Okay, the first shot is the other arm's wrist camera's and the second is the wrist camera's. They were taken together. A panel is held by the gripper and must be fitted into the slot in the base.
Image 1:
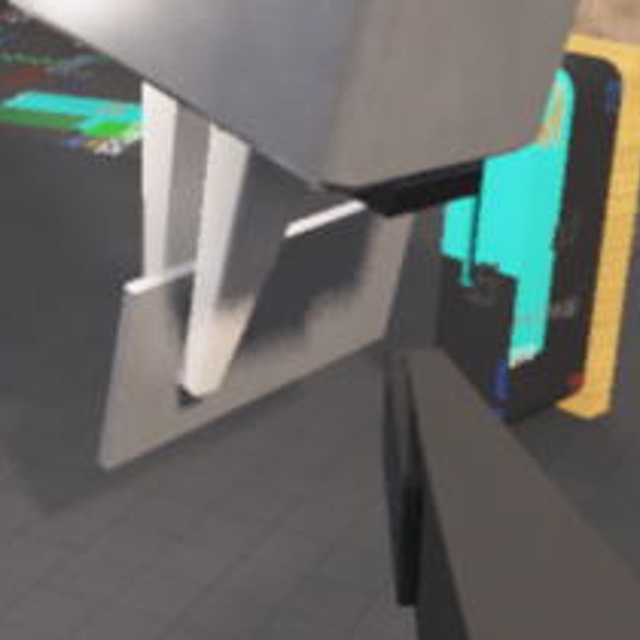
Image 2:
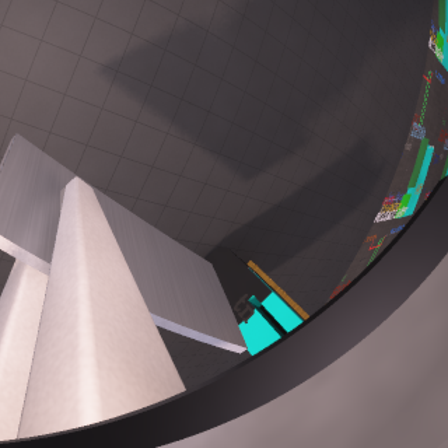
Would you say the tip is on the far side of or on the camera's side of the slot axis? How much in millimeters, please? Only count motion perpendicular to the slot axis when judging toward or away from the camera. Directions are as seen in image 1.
1.3 mm to the camera's side
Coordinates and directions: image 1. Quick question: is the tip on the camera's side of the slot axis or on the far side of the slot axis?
Camera's side
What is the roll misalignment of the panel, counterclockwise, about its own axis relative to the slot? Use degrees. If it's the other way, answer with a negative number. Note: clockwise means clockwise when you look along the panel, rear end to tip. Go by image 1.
-12
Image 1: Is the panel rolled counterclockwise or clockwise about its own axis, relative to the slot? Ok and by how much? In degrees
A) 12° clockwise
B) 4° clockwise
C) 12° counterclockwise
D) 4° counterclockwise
A
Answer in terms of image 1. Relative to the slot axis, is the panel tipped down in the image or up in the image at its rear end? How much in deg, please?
5° down
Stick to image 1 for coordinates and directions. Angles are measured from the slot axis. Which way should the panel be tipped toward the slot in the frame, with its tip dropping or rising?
dropping
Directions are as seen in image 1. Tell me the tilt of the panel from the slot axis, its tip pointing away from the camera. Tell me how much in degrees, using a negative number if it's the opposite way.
2
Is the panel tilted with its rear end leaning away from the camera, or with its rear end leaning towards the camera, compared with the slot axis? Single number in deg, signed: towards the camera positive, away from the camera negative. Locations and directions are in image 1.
2
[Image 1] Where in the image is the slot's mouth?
(475, 208)
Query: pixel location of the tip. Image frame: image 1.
(397, 260)
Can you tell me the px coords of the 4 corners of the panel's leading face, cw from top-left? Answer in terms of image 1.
(411, 180), (421, 186), (383, 336), (374, 330)
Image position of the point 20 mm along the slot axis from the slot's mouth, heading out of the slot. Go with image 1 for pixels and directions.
(422, 221)
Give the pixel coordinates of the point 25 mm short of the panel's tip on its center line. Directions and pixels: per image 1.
(325, 291)
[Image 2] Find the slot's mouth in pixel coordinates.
(276, 326)
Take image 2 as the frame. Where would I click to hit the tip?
(225, 304)
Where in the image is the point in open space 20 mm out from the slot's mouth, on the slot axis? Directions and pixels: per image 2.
(258, 315)
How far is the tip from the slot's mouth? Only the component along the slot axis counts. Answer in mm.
33.0 mm
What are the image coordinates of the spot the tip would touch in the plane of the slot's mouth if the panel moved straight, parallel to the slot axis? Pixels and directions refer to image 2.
(260, 324)
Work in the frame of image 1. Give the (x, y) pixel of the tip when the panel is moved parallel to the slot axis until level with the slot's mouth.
(487, 235)
